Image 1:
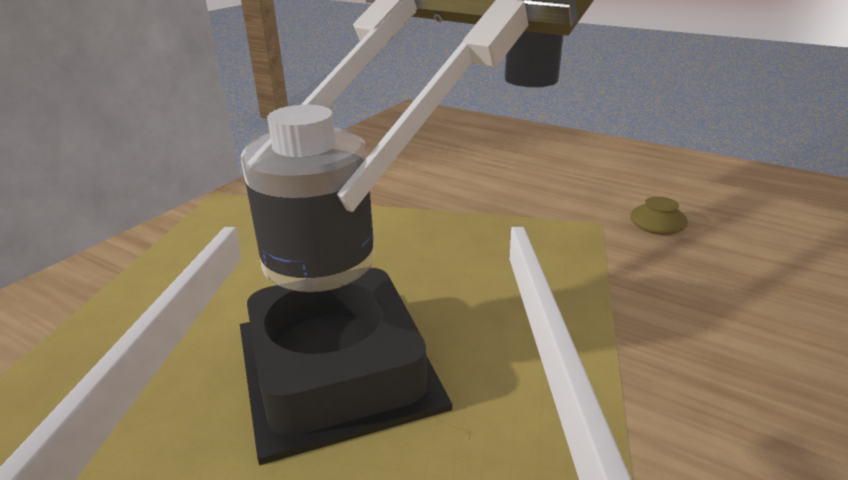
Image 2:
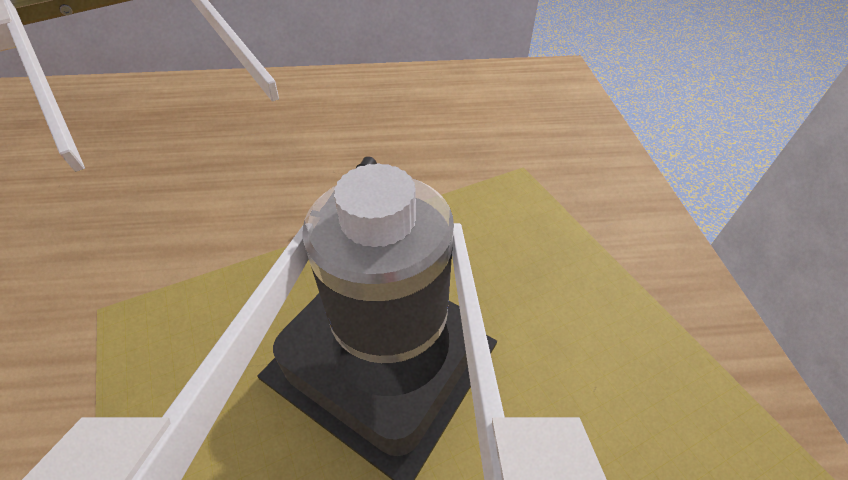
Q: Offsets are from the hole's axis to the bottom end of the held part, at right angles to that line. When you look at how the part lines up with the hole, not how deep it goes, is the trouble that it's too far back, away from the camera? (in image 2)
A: No
